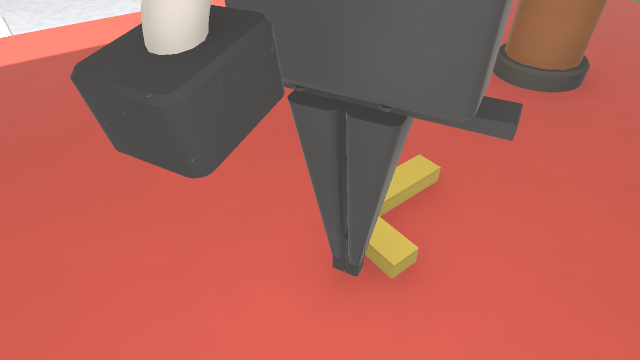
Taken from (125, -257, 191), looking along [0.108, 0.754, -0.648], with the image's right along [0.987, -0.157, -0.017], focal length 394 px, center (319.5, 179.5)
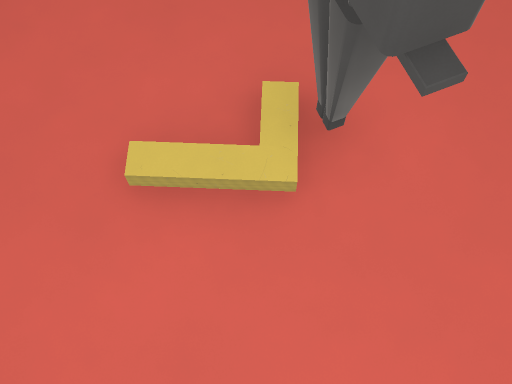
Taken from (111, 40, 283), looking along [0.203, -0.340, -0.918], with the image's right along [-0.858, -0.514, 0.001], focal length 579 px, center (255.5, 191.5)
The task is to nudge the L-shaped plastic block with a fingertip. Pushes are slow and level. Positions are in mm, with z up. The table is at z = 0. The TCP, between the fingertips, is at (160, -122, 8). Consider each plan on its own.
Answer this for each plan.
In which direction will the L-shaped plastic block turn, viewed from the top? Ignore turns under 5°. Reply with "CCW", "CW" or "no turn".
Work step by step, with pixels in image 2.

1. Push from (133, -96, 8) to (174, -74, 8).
Center of mass: (234, 151)
Path: (352, 175) to (263, 172)
Looking along the push, its line passes 12 mm left of the center of mass.
Pushing on the left turns it clockwise.
Answer: CW

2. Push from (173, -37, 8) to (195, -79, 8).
Center of mass: (234, 151)
Path: (228, 229) to (233, 146)
The line of the push goes through the center of mass.
That leaves almost no lever to turn it.
Answer: no turn

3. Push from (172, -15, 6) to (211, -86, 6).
Center of mass: (234, 151)
Path: (206, 268) to (216, 124)
Looking along the push, its line passes 11 mm left of the center of mass.
Pushing on the left turns it clockwise.
Answer: CW

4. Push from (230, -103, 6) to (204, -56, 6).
Center of mass: (234, 151)
Path: (204, 87) to (196, 173)
Looking along the push, its line passes 19 mm right of the center of mass.
Pushing on the right turns it counterclockwise.
Answer: CCW

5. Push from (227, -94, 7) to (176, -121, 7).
Center of mass: (234, 151)
Path: (200, 100) to (303, 104)
Looking along the push, its line passes 30 mm left of the center of mass.
Pushing on the left turns it clockwise.
Answer: CW

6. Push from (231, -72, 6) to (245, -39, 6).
Center of mass: (234, 151)
Path: (172, 126) to (115, 161)
Looking along the push, its line passes 32 mm right of the center of mass.
Pushing on the right turns it counterclockwise.
Answer: CCW
